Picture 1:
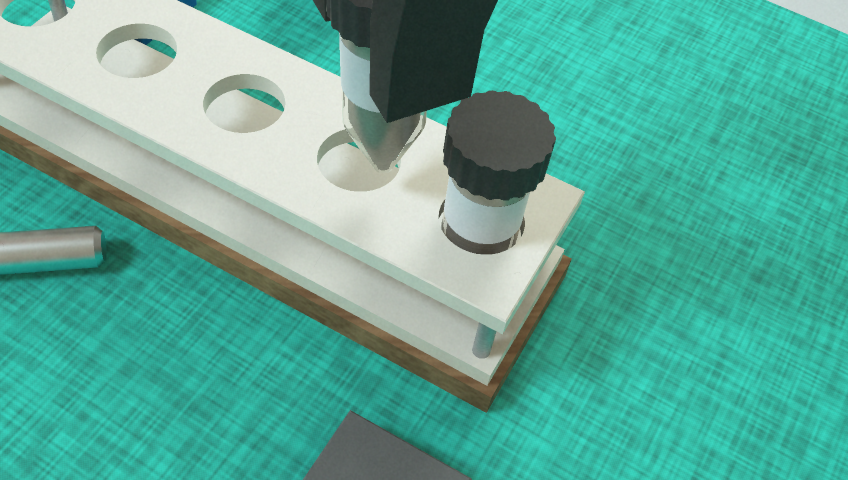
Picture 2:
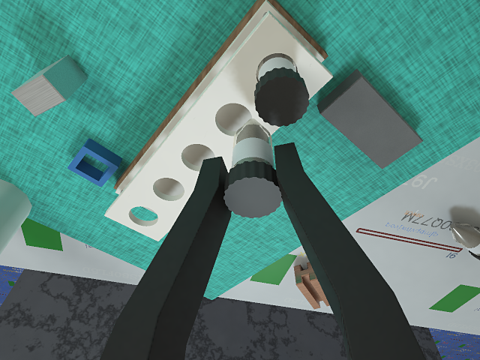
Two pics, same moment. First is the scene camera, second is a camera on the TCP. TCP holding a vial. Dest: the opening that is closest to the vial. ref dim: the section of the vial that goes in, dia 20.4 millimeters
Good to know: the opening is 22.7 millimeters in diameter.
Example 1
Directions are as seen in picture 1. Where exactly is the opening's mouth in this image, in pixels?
(359, 158)

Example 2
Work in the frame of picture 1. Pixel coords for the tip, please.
(383, 165)

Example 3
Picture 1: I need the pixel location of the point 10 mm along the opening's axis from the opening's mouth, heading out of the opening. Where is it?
(360, 133)

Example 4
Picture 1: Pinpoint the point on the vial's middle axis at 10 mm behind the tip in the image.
(383, 139)

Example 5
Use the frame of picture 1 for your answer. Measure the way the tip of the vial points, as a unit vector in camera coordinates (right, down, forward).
[-0.04, 0.60, 0.80]

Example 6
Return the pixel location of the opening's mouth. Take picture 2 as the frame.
(233, 120)

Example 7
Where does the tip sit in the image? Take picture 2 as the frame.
(252, 122)

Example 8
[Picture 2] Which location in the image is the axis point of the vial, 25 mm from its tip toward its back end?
(252, 148)

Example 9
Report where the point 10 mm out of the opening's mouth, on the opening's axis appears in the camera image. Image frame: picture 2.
(233, 128)

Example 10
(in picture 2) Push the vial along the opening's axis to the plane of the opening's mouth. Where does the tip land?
(252, 114)

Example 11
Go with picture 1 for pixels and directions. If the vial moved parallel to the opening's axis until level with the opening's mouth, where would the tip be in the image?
(381, 189)

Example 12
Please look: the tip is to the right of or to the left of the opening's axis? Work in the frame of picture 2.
right

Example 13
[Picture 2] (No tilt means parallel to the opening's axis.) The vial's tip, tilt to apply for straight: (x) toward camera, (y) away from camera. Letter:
y

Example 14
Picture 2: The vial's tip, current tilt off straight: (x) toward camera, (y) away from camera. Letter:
x

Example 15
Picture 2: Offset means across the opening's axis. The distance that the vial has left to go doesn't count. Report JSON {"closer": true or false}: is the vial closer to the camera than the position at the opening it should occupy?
{"closer": true}

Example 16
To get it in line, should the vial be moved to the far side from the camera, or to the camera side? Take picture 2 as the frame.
To the far side from the camera, 4.5 mm.

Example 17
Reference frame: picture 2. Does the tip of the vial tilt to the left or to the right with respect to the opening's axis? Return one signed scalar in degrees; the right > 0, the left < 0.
0
